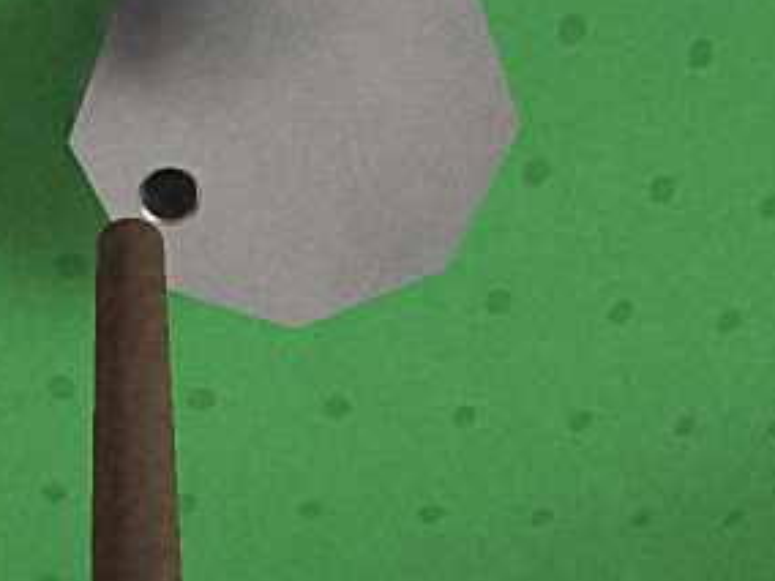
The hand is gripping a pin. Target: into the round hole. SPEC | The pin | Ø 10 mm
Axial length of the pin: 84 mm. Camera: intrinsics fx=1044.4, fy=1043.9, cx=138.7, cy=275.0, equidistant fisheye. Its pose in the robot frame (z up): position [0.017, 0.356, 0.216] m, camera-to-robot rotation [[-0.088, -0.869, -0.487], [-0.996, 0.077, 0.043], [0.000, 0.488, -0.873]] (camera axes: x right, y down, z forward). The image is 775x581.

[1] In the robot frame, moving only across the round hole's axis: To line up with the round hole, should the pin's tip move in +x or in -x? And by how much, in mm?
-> 12.5 mm -x
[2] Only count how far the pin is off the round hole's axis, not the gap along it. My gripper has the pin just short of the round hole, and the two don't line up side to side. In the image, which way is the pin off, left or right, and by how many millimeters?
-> Left, 6.7 mm
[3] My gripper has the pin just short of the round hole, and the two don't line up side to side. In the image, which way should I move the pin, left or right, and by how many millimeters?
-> Right, 6.7 mm
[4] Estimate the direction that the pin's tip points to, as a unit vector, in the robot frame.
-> [0.20, 0.00, -0.98]
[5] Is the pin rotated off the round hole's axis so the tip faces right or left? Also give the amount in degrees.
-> 1° left
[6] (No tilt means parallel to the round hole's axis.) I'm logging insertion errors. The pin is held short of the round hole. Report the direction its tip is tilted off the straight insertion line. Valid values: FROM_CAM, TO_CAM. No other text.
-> TO_CAM
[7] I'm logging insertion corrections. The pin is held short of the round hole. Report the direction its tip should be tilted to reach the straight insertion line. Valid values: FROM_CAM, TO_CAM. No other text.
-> FROM_CAM
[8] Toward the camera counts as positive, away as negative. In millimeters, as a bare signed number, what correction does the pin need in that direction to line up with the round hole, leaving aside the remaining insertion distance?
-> -12.2
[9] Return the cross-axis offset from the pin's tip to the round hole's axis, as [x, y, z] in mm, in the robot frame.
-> [-12.5, -6.0, 0.0]
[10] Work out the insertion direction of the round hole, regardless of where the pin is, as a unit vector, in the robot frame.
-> [0.00, 0.00, -1.00]
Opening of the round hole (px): [169, 196]
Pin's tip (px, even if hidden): [130, 239]
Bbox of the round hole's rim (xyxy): [141, 171, 197, 221]
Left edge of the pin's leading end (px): [105, 239]
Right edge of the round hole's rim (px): [197, 196]
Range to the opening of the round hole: 19.8 cm
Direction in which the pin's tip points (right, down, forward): [-0.02, -0.65, 0.76]
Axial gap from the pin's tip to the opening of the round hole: 40.7 mm
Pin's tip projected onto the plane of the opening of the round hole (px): [131, 137]
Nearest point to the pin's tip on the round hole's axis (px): [176, 307]
